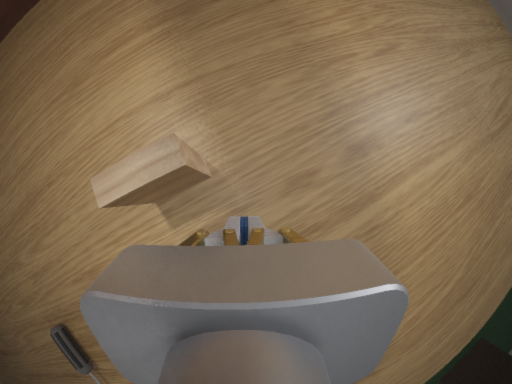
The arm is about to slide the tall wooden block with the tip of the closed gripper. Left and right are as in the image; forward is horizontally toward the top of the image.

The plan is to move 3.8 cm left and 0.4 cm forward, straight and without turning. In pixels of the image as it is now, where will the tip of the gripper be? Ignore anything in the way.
[188, 224]

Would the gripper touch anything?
No
